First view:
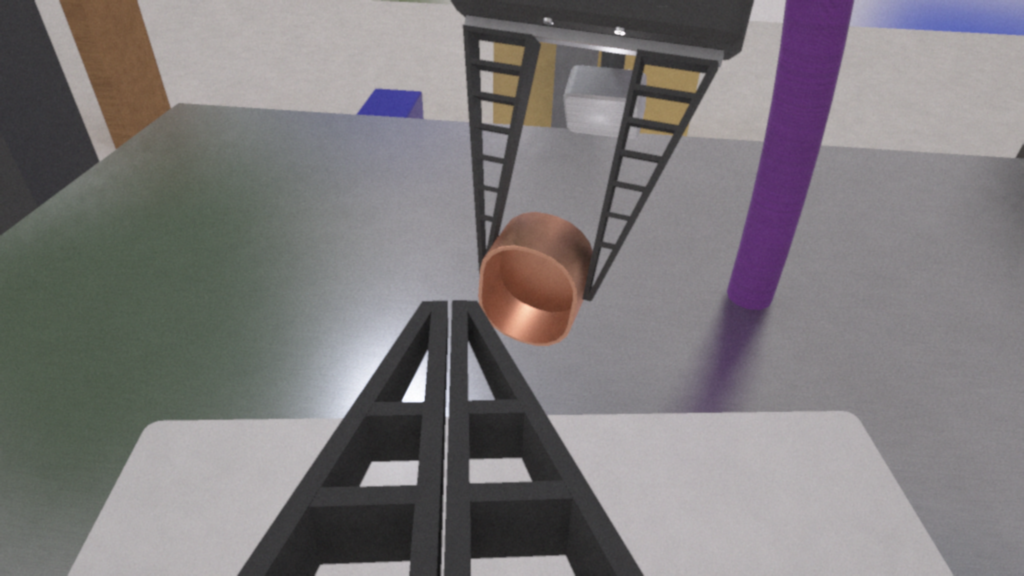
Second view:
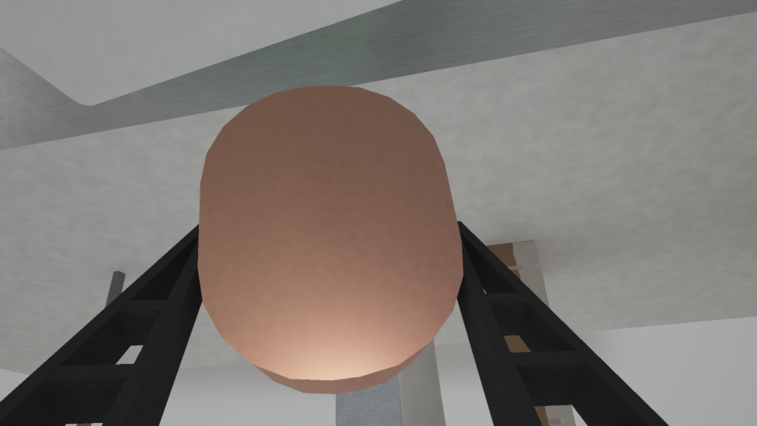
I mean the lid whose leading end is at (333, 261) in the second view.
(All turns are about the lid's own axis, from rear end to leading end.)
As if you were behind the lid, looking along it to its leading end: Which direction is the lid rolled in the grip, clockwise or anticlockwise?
Anticlockwise

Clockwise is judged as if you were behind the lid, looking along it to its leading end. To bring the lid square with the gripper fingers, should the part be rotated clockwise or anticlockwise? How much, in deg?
5° clockwise

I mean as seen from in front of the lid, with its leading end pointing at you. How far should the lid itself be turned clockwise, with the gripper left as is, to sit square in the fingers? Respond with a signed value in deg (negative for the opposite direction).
-5

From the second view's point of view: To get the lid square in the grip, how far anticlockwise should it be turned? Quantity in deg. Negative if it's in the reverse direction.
-5
